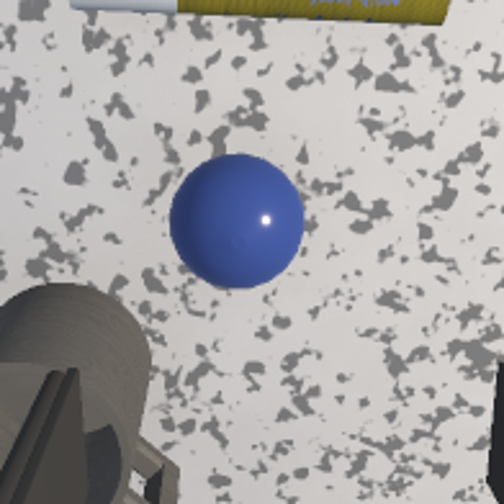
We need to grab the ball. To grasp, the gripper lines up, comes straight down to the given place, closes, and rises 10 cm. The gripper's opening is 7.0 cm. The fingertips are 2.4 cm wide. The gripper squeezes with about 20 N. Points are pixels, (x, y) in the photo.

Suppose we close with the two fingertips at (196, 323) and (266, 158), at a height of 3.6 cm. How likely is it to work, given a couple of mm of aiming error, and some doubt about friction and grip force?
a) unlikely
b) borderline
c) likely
b
